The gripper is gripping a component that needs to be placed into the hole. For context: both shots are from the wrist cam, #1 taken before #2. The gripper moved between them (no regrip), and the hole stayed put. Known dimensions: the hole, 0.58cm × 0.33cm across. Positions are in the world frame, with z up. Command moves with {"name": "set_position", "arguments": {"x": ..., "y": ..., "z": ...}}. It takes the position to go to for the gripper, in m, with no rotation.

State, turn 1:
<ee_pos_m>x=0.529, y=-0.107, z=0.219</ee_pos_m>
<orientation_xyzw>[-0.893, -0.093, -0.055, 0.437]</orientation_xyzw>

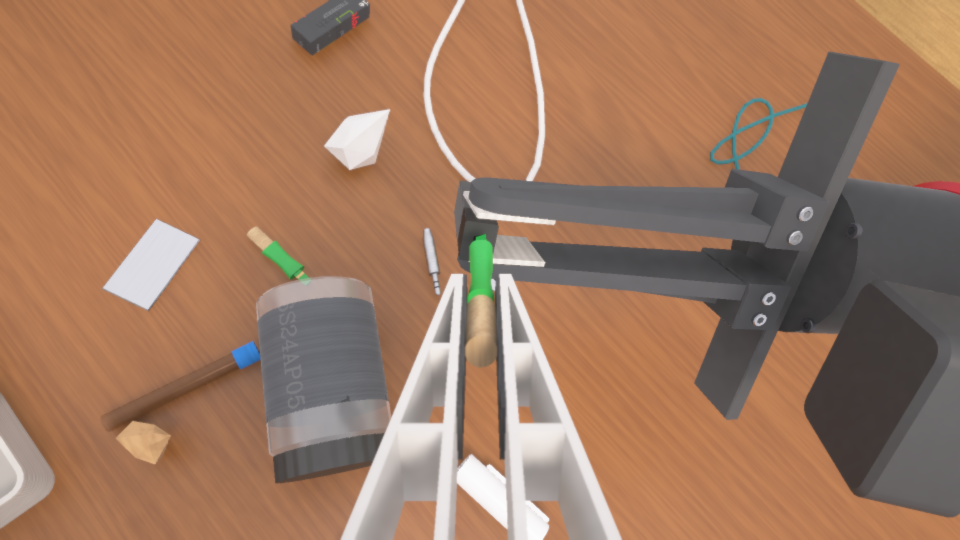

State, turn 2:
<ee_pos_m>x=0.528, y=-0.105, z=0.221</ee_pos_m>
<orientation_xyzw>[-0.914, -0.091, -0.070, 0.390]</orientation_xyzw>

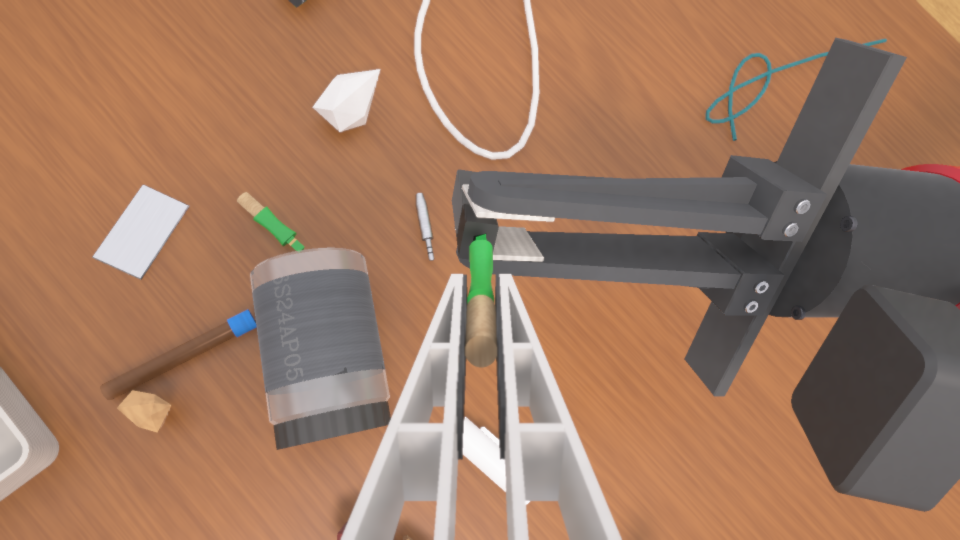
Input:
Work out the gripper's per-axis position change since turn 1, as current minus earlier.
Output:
x=-0.001, y=0.002, z=0.002
